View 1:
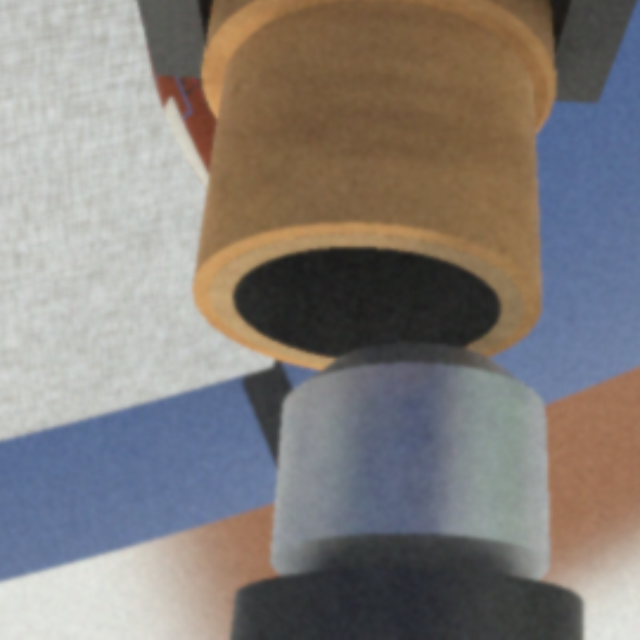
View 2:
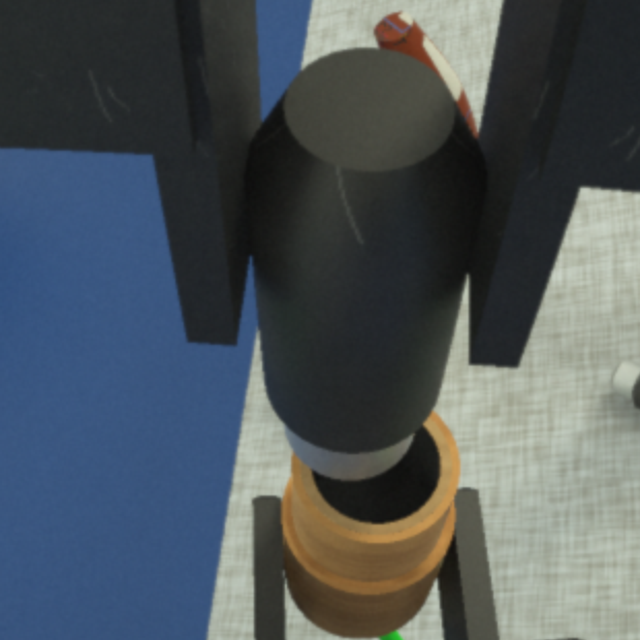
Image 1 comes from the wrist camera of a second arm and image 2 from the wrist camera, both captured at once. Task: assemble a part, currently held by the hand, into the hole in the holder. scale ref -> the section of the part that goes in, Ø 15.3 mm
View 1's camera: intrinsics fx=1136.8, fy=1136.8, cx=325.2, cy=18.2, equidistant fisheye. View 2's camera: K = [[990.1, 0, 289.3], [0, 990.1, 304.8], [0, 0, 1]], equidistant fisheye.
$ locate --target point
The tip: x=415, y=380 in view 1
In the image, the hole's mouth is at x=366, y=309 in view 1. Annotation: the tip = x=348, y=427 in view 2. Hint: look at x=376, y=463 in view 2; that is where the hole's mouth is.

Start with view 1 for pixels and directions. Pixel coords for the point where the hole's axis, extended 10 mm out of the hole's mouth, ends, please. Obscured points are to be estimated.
x=356, y=473
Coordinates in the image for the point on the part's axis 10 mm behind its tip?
x=410, y=540
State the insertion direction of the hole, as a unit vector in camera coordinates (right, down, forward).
[0.07, -0.76, 0.64]
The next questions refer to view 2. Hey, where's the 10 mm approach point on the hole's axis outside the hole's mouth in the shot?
x=381, y=425
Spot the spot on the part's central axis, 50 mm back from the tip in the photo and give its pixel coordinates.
x=367, y=145
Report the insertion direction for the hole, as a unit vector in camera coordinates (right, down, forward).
[0.01, 0.55, 0.83]
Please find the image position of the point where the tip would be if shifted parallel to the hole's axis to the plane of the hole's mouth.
x=348, y=437
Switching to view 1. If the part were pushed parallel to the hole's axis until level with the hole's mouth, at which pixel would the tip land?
x=416, y=336
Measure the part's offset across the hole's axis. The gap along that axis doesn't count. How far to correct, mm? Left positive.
3.0 mm
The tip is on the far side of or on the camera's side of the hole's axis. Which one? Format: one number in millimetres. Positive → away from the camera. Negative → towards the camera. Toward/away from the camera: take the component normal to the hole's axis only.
3.6
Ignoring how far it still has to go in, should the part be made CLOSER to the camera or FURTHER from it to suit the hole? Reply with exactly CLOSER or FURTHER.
CLOSER
